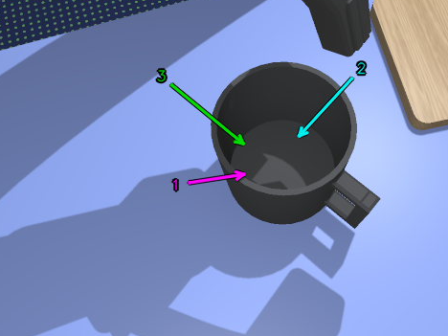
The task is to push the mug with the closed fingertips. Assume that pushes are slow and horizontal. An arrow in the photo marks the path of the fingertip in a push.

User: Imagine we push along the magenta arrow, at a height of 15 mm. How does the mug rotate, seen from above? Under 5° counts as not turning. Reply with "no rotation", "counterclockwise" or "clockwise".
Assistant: no rotation
